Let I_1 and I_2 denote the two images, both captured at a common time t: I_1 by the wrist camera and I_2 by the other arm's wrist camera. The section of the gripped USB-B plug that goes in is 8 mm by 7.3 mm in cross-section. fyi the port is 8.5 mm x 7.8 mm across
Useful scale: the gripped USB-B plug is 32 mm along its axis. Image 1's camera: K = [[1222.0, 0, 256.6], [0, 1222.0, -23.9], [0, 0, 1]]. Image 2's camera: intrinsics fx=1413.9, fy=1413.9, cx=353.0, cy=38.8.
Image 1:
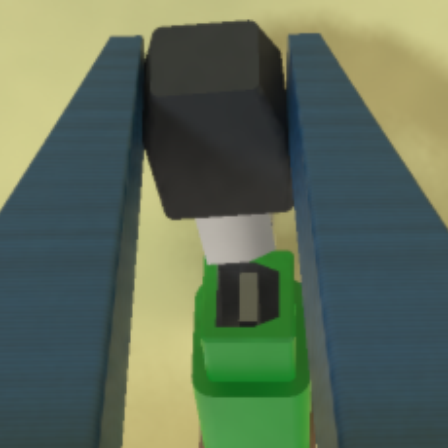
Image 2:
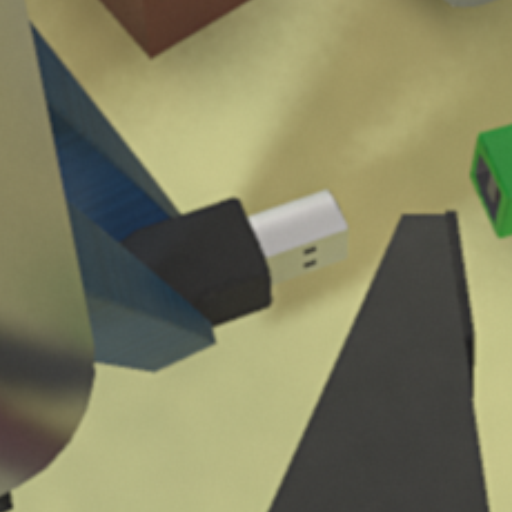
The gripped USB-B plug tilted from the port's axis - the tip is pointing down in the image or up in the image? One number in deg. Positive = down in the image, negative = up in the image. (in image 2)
-3
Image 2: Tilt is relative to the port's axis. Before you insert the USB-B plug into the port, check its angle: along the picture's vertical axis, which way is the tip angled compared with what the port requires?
Up
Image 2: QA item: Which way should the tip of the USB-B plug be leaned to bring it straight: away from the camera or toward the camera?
The tip should be leaned 2° toward the camera.
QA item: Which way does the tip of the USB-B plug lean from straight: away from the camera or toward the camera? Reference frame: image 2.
The tip leans 2° away from the camera.
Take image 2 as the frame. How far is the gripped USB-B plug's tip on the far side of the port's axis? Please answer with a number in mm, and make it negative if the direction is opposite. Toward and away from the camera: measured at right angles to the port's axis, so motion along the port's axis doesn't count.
-2.3
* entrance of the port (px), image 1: (248, 294)
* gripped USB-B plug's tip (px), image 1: (241, 229)
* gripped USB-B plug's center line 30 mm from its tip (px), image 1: (207, 71)
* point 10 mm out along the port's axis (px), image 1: (245, 257)
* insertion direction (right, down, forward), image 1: [0.03, 0.63, 0.78]
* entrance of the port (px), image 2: (487, 187)
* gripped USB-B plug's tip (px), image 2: (339, 221)
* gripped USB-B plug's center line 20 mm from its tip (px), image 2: (198, 270)
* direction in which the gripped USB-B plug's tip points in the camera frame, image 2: [0.92, -0.29, 0.25]
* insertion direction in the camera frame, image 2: [0.94, -0.25, 0.22]
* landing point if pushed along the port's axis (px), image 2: (489, 177)
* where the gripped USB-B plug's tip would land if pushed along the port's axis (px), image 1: (248, 313)
